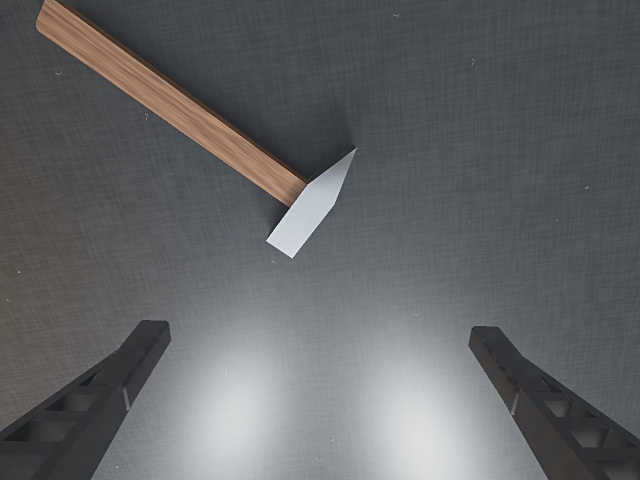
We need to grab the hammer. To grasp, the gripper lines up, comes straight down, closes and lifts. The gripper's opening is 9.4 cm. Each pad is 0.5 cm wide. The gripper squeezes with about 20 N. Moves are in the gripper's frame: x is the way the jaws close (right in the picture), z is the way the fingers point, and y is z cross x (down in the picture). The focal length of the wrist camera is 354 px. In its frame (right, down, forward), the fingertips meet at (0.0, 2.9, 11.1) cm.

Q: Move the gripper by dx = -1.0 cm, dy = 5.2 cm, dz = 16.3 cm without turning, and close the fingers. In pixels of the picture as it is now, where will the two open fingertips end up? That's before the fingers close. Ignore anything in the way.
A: (244, 263) and (362, 266)

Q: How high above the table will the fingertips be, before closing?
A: 1.4 cm

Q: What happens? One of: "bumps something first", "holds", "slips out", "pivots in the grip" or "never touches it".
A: never touches it

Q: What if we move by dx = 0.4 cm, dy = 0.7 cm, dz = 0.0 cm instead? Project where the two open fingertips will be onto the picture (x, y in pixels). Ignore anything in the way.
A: (185, 350) and (476, 354)

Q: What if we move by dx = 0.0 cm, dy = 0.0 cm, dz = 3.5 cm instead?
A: (203, 280) and (434, 284)

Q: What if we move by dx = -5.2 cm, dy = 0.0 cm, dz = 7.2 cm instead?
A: (120, 243) and (308, 247)

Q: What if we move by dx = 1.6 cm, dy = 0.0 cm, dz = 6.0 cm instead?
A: (252, 256) and (450, 260)

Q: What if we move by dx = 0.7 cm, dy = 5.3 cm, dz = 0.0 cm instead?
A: (208, 454) and (463, 456)

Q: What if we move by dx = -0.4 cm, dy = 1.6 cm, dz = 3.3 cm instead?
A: (195, 317) and (420, 321)

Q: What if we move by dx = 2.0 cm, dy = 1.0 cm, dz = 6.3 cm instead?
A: (264, 271) and (454, 275)
